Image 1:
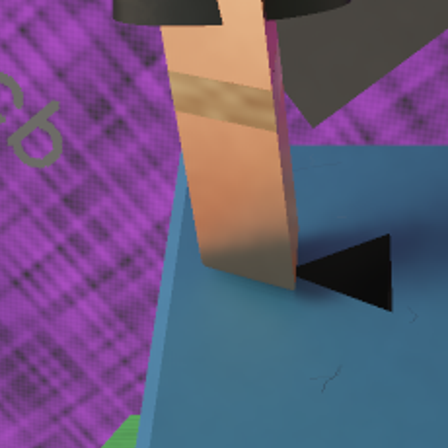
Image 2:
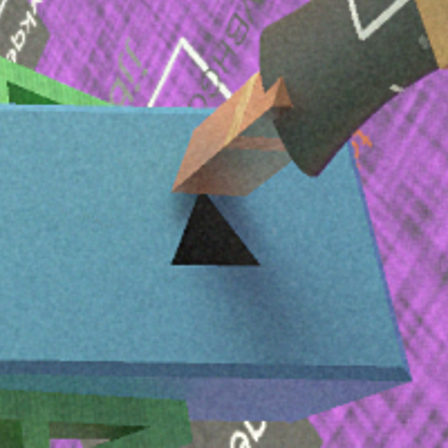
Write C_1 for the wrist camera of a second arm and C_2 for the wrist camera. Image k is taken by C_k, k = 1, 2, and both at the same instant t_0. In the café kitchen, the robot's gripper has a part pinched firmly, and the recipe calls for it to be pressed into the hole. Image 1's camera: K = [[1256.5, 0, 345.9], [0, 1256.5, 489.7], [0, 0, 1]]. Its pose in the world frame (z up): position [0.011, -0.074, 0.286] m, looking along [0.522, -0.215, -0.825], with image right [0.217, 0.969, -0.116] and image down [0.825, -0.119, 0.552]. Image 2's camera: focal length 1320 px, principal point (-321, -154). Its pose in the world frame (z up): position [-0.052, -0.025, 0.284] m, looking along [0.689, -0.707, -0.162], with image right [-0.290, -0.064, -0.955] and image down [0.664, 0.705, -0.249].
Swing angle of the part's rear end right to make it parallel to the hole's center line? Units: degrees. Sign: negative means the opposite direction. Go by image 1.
4
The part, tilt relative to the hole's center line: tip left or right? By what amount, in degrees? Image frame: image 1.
right, 4 degrees
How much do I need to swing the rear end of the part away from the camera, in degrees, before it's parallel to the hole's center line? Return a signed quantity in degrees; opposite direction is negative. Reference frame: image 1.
-6
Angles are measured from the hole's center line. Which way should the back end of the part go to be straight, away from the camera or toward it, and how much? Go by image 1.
Toward the camera, 6 degrees.
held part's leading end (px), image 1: (265, 262)
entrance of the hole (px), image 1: (355, 271)
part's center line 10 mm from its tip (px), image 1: (247, 126)
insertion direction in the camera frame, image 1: [0.00, 0.66, 0.75]
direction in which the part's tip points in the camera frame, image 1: [0.07, 0.73, 0.68]
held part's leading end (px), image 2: (202, 173)
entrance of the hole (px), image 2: (211, 239)
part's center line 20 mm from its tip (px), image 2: (306, 85)
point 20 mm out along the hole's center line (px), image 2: (300, 175)
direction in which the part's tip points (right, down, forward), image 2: [-0.12, 0.57, 0.81]
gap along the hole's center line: 0.7 mm
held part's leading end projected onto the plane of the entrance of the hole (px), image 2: (199, 175)
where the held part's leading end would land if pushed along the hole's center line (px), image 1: (266, 271)
